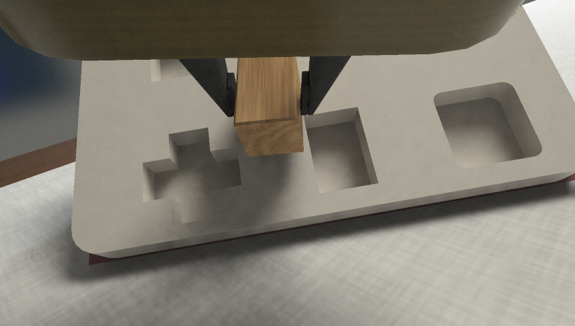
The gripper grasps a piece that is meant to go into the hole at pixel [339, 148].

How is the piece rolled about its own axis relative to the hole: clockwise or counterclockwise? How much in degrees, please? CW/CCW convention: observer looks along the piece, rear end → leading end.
7.6° clockwise
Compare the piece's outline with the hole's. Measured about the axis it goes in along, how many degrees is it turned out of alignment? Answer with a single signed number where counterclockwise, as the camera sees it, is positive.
-7.6 degrees
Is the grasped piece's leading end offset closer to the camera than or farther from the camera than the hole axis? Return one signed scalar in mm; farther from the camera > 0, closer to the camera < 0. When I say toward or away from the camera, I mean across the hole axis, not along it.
11
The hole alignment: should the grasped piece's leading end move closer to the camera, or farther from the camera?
closer
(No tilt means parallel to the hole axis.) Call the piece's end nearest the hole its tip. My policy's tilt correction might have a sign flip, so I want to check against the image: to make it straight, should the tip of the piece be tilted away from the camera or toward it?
The tip should be tilted away from the camera.
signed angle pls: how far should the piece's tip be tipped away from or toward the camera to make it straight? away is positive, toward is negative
+6.0°
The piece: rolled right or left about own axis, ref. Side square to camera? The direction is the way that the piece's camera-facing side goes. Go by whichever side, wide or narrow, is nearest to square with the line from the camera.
left
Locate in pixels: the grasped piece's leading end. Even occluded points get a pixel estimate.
[276, 120]
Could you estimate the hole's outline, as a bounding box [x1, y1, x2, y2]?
[303, 106, 378, 193]
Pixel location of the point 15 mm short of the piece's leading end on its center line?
[268, 96]
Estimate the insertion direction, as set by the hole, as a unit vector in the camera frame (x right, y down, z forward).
[0.05, 0.37, 0.93]
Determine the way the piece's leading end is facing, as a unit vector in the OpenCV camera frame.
[0.14, 0.46, 0.87]
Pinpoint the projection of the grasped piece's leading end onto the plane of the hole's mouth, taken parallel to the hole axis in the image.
[276, 123]
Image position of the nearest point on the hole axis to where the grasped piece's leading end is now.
[339, 145]
